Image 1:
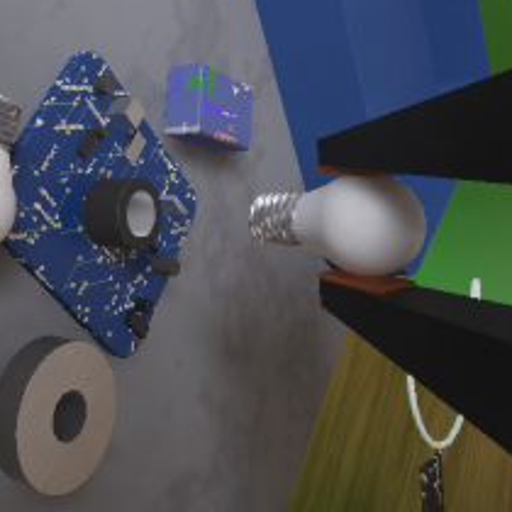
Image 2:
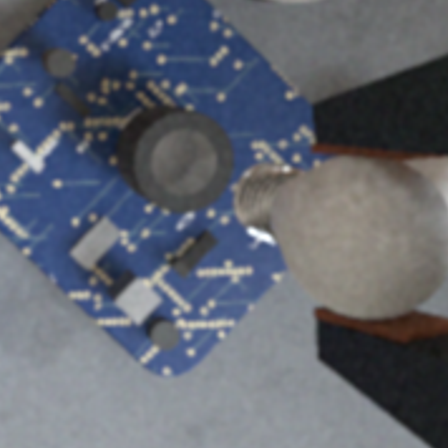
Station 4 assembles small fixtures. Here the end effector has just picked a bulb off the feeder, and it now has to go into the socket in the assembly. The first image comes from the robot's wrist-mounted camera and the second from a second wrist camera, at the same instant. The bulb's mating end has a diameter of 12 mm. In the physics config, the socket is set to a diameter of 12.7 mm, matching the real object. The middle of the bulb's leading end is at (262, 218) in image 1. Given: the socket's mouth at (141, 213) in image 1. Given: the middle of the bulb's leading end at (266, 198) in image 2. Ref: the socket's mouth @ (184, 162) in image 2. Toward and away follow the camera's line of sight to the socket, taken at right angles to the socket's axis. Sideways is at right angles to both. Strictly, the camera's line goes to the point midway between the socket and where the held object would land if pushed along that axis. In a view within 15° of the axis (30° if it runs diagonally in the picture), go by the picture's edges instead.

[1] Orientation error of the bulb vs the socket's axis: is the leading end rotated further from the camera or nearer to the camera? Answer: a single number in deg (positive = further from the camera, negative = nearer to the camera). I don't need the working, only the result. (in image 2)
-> -7

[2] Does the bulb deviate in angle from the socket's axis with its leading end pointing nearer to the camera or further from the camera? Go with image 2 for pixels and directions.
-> Nearer

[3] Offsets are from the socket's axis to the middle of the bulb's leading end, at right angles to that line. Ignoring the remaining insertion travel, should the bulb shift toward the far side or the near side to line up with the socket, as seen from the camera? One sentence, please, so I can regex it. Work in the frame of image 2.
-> It should shift toward the near side.

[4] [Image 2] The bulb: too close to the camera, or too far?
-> Too far
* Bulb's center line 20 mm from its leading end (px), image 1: (342, 221)
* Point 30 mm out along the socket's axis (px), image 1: (238, 217)
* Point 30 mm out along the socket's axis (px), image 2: (242, 189)
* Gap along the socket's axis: 37 mm
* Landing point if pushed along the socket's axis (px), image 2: (189, 162)
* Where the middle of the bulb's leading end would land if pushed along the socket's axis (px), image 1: (138, 213)

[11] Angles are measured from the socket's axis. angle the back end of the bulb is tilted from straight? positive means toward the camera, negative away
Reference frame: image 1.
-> +7°

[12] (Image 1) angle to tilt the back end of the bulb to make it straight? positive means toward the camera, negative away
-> -7°
